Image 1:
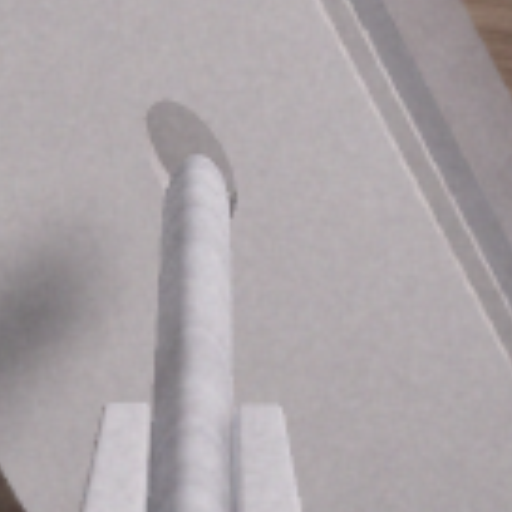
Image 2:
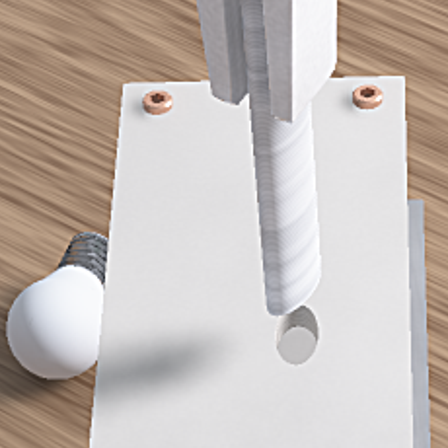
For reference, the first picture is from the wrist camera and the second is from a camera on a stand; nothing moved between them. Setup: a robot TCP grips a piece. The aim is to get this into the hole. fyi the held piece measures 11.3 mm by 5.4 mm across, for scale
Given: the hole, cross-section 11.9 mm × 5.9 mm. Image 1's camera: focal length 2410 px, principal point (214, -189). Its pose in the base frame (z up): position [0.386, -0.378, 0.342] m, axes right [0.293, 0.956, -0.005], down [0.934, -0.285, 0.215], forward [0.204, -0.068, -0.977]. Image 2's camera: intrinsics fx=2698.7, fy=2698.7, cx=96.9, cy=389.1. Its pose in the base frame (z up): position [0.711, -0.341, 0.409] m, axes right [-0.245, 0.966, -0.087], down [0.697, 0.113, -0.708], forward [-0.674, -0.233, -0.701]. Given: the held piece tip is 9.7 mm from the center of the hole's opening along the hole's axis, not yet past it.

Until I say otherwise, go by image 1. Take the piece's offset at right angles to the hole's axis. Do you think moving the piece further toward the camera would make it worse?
No
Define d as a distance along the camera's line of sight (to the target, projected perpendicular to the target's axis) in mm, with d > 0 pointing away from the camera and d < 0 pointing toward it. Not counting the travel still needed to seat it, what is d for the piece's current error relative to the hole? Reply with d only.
1
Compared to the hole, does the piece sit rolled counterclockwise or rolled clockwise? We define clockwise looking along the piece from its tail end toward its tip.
Clockwise
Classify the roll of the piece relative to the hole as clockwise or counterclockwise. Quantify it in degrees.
Clockwise, 29°
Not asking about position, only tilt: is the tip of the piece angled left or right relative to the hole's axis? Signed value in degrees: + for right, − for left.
0
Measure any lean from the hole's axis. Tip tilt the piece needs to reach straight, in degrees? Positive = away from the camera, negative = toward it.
+2°
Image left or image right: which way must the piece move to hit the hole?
Image left
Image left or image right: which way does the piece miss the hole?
Image right
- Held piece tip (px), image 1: (195, 222)
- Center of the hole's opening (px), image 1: (190, 163)
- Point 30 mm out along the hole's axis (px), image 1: (184, 317)
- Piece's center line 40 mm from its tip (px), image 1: (191, 493)
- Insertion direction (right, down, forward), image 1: [0.01, -0.22, 0.98]
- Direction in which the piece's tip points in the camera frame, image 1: [0.00, -0.26, 0.97]
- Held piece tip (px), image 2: (293, 287)
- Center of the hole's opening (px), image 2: (296, 334)
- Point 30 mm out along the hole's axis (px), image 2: (288, 164)
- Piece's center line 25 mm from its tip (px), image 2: (283, 147)
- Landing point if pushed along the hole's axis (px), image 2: (296, 340)
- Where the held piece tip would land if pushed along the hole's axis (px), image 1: (197, 177)
